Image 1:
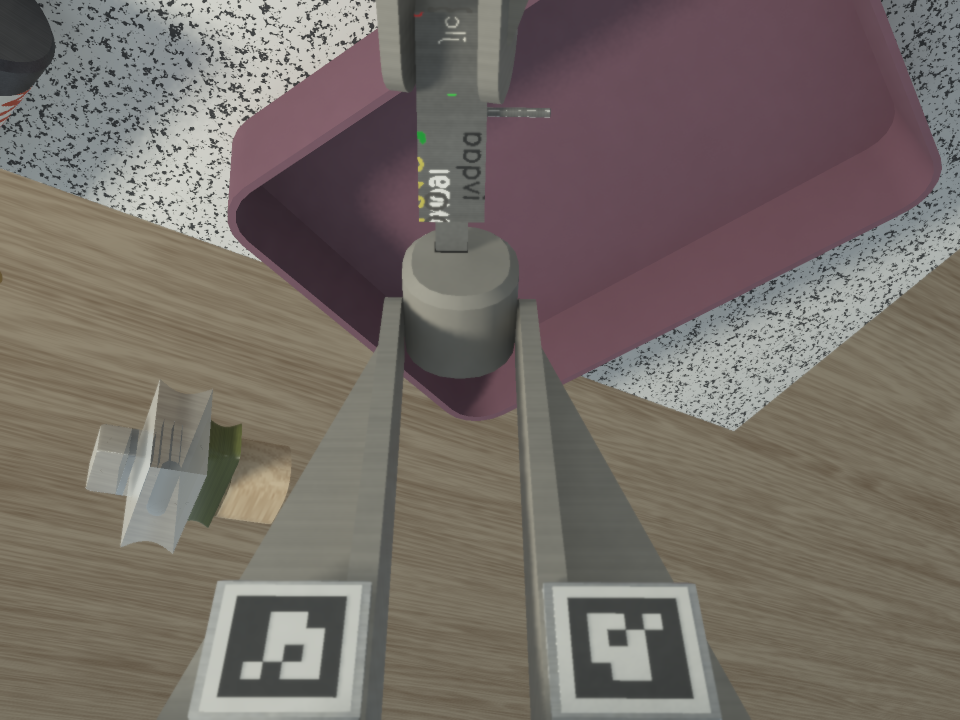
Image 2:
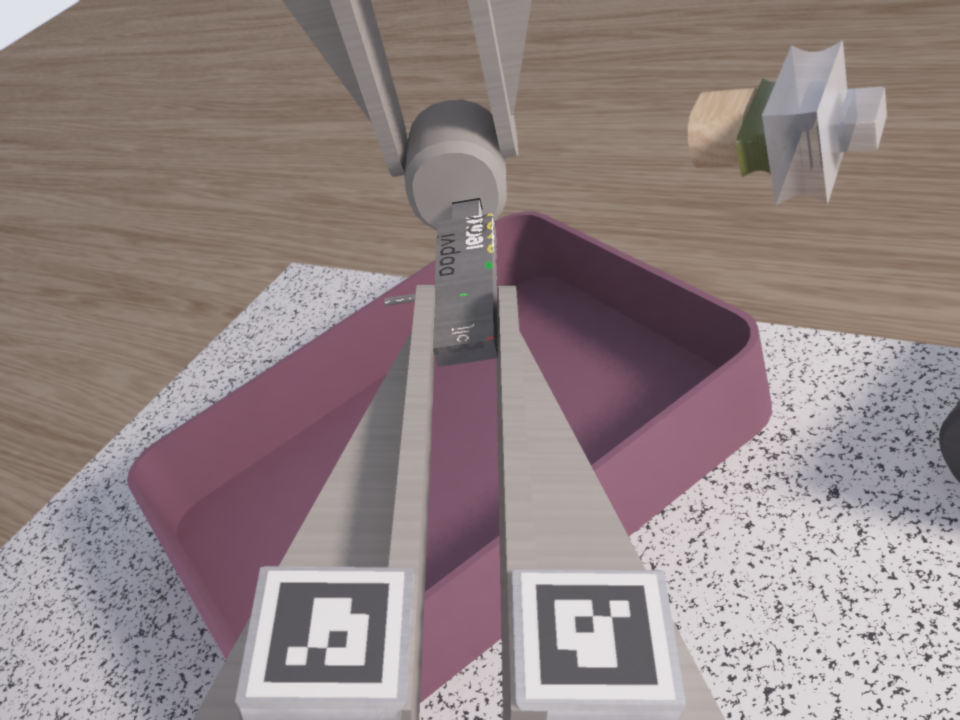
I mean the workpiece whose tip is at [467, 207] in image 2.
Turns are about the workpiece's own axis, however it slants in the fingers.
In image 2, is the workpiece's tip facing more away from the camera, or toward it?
away
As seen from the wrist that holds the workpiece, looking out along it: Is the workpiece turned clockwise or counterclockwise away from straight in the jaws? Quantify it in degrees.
counterclockwise, 12 degrees
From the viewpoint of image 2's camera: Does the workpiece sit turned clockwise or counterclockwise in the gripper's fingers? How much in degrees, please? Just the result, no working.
counterclockwise, 12 degrees
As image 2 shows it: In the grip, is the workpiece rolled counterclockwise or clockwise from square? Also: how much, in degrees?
counterclockwise, 12 degrees
